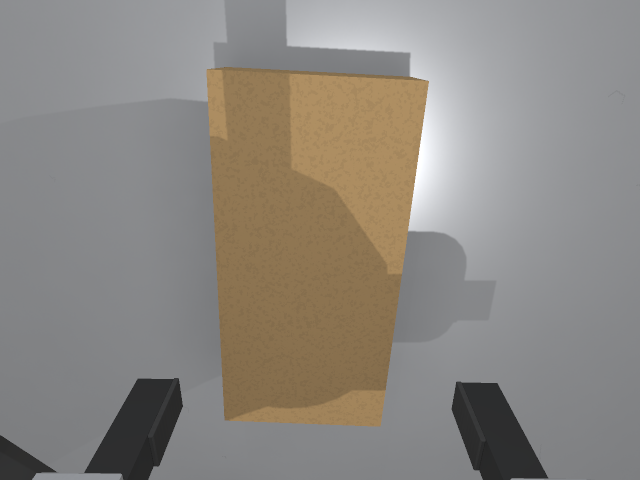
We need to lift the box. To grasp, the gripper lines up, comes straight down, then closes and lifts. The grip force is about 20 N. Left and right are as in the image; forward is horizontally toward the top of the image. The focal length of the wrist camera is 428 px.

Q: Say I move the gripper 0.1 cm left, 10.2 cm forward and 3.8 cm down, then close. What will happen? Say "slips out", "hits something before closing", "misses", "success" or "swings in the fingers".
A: success

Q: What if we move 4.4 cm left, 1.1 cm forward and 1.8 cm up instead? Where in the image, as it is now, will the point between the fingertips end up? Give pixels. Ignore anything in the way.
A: [171, 408]

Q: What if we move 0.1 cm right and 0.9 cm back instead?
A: [319, 412]

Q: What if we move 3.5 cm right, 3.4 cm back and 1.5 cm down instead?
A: [401, 430]

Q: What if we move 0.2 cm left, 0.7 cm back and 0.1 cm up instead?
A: [313, 409]

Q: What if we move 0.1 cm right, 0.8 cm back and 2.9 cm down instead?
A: [320, 359]

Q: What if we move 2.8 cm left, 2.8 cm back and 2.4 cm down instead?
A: [253, 404]

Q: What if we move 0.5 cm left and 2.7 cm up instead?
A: [300, 460]
